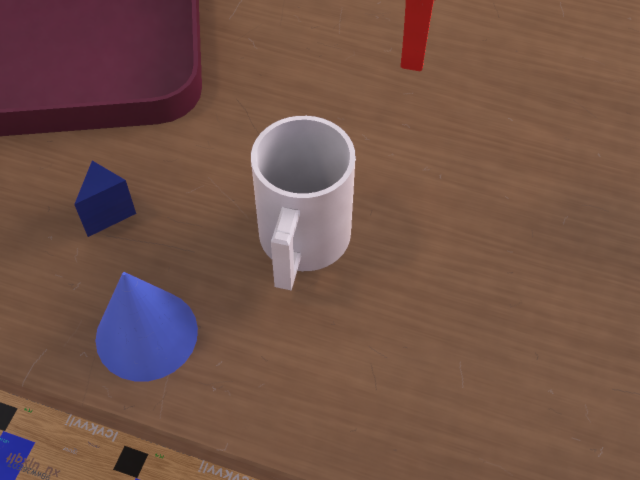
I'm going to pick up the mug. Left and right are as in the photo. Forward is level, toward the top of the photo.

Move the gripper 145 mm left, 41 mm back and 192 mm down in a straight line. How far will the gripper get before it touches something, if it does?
About 162 mm
